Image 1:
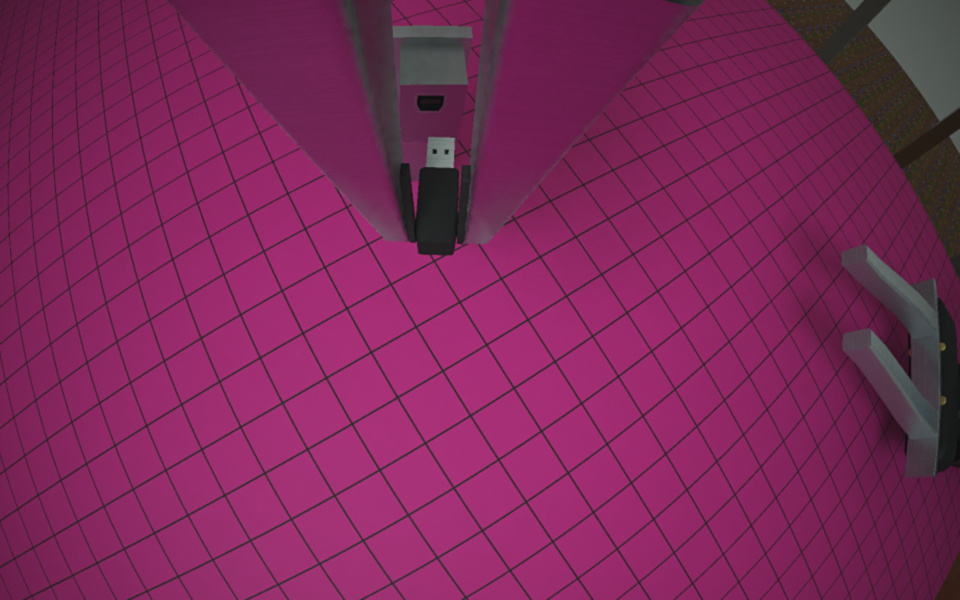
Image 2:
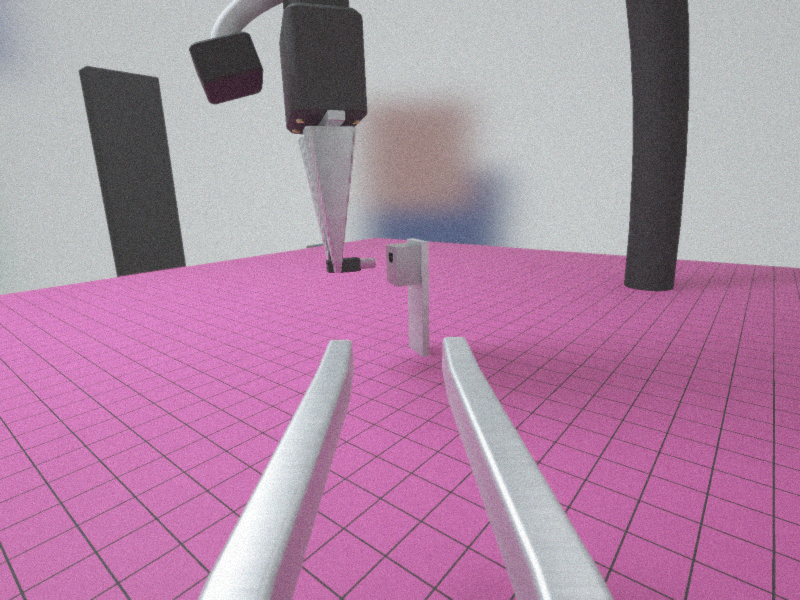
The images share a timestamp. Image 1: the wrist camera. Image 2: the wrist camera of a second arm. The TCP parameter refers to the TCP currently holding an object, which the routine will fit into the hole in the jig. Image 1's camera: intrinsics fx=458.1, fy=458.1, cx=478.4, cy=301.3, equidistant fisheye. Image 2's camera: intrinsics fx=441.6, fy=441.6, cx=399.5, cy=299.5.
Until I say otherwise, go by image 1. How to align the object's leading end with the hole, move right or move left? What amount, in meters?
0.0028 m left
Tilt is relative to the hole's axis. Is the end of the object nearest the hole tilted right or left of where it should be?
right
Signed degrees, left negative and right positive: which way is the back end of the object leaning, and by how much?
-6°
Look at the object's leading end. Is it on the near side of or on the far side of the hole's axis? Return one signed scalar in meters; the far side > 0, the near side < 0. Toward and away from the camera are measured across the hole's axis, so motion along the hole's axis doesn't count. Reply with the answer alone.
+0.0027
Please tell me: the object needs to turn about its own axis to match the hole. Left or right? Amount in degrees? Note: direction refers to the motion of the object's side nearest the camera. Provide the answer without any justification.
4° right
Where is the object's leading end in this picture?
(441, 143)
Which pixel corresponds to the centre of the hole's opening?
(430, 103)
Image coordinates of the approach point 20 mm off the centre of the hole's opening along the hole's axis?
(433, 153)
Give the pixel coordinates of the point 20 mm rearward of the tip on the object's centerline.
(438, 199)
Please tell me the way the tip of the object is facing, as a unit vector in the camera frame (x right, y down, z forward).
[0.01, -0.96, 0.29]
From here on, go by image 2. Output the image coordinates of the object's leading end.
(374, 262)
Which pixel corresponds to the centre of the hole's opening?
(390, 257)
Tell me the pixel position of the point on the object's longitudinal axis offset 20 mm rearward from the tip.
(348, 264)
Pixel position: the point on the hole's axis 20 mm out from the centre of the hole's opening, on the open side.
(366, 259)
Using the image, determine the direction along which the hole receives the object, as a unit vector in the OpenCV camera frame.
[0.91, -0.12, 0.39]
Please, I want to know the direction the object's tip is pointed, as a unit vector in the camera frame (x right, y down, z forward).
[0.95, -0.10, 0.29]
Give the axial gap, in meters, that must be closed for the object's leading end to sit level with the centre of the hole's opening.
0.0148 m
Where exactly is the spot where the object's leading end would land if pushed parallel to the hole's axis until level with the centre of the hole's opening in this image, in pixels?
(392, 261)
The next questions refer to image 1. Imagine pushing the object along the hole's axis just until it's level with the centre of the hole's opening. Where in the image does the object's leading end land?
(439, 108)
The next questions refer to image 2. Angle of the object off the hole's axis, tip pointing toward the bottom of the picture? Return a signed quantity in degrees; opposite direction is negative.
+1
